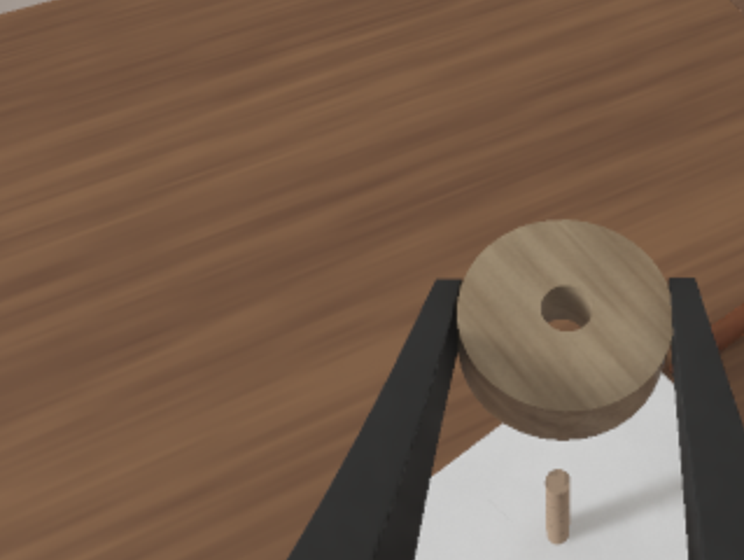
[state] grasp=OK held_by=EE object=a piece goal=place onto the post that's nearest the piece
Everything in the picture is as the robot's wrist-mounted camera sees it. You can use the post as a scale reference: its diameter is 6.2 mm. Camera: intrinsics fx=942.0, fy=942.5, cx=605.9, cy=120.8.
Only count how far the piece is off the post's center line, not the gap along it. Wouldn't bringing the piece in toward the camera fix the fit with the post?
No
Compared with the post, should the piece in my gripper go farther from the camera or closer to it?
It should go farther from the camera.
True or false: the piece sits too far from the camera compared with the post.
False
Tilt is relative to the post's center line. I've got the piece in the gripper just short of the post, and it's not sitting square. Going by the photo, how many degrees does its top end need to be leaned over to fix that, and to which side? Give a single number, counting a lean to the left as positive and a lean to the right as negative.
4°
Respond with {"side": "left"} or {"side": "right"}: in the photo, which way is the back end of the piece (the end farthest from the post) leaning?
{"side": "right"}
